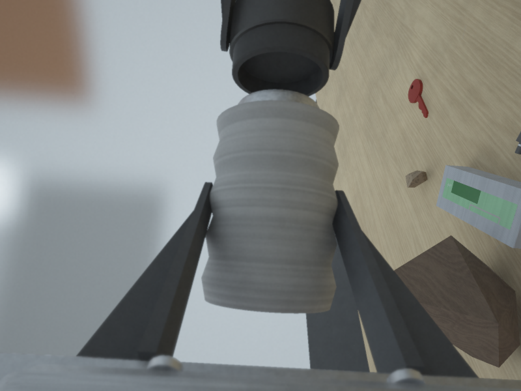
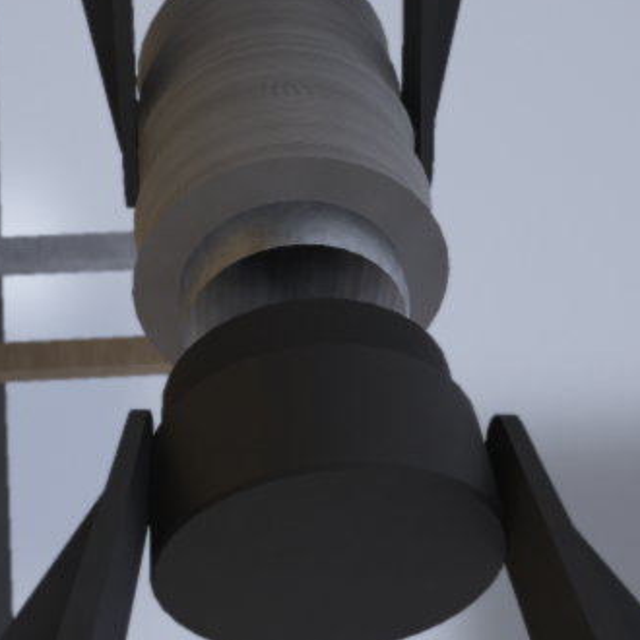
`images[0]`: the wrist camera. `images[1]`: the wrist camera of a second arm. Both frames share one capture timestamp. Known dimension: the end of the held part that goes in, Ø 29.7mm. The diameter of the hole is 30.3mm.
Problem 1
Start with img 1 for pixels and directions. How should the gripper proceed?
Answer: It's lined up and straight, so guide it straight in.
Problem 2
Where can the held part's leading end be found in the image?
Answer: (278, 110)
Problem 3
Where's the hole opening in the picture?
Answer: (279, 78)
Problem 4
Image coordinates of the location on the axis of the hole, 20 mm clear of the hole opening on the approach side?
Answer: (277, 131)
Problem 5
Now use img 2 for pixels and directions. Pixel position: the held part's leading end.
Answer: (296, 331)
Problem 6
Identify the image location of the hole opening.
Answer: (305, 402)
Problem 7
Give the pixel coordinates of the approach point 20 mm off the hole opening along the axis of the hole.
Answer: (290, 289)
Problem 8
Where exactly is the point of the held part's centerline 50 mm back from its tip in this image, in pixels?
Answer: (267, 111)
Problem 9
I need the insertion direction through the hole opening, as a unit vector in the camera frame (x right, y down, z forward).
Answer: [0.07, 0.78, -0.62]
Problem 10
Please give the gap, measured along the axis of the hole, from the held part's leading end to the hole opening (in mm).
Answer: 12 mm
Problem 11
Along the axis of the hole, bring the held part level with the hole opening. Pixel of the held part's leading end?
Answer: (306, 402)
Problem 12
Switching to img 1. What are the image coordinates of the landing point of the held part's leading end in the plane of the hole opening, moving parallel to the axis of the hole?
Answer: (279, 78)
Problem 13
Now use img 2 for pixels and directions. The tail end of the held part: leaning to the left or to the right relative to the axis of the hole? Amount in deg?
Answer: 0°
